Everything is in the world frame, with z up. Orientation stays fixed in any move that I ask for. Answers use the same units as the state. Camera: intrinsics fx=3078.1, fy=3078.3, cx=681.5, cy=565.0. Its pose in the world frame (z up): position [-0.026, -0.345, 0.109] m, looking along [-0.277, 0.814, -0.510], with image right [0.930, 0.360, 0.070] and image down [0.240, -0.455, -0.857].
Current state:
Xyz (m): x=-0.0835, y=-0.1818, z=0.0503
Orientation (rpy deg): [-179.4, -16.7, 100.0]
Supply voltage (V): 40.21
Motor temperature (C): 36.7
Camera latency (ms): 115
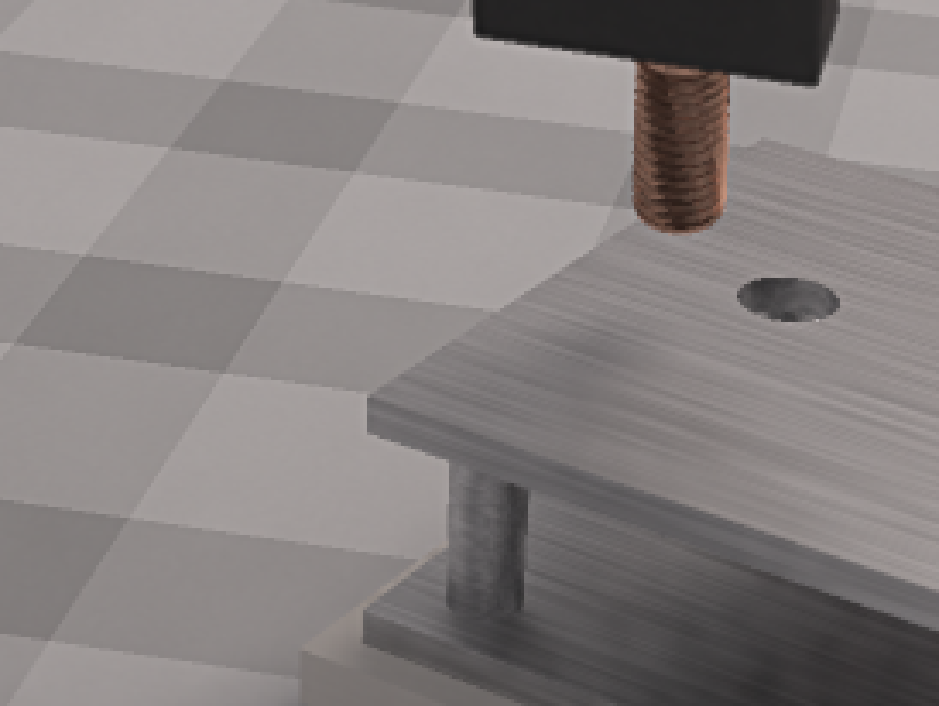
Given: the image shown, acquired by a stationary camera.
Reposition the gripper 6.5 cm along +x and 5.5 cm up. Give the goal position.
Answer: x=-0.0185, y=-0.1818, z=0.1053
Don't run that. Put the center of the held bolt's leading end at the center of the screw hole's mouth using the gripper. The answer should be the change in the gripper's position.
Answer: x=0.0061, y=0.0055, z=-0.0074
